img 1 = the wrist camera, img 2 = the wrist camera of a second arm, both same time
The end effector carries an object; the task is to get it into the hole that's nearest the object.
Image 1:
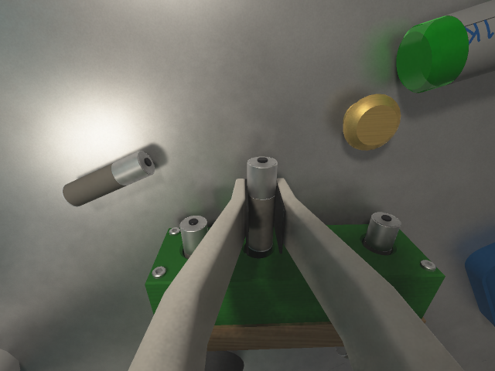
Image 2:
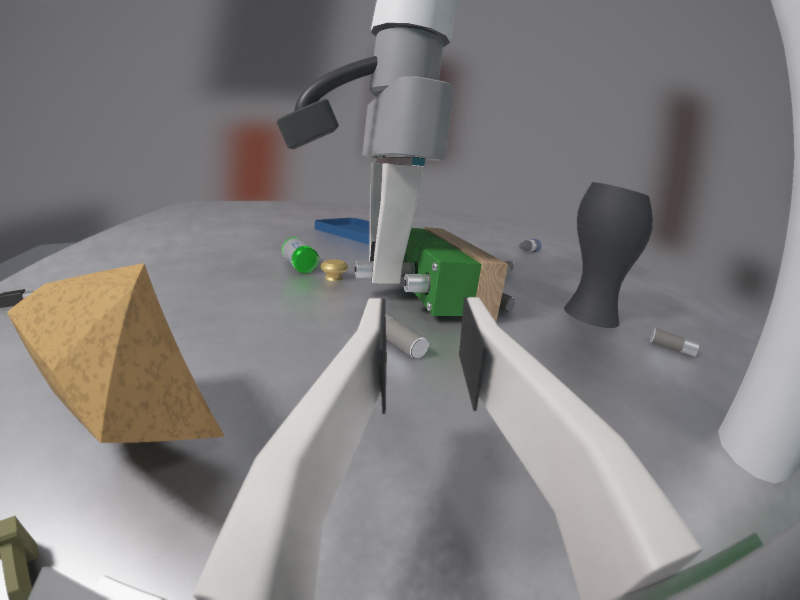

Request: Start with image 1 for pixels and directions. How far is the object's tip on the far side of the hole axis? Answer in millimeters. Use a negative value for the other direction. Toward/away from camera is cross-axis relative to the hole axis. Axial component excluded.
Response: 0.6
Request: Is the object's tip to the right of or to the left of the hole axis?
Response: Right
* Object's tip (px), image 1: (259, 243)
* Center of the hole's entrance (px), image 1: (258, 246)
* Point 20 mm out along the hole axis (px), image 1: (258, 217)
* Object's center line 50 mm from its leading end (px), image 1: (262, 161)
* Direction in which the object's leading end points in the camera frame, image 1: [0.00, 0.89, 0.46]
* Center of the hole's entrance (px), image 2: (414, 270)
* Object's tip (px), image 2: (412, 270)
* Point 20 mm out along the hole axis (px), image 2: (392, 270)
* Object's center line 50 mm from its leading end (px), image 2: (356, 269)
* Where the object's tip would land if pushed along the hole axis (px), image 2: (414, 271)
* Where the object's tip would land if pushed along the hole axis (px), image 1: (259, 245)
